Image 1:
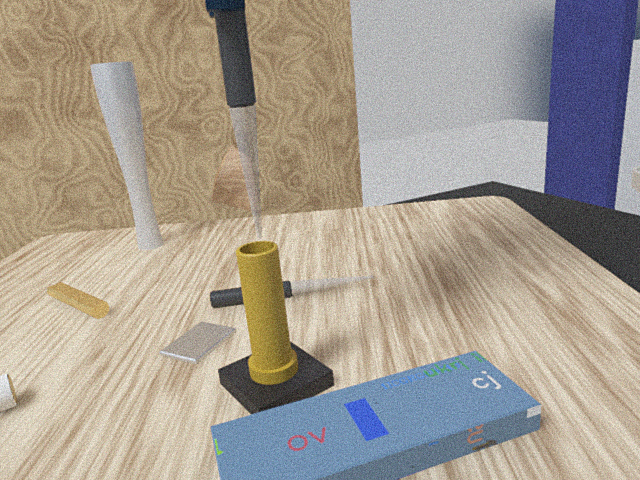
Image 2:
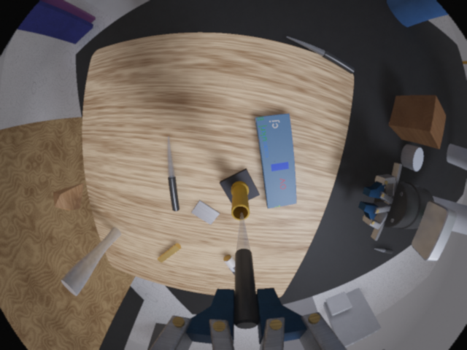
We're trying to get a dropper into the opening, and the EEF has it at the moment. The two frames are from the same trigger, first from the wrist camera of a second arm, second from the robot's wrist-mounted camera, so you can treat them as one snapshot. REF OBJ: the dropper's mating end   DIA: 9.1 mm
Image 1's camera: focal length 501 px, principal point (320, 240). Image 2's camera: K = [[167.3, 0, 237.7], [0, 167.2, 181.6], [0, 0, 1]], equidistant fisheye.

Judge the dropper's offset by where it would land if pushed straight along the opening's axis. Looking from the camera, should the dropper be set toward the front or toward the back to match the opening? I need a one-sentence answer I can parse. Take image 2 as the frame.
It should be set toward the back.
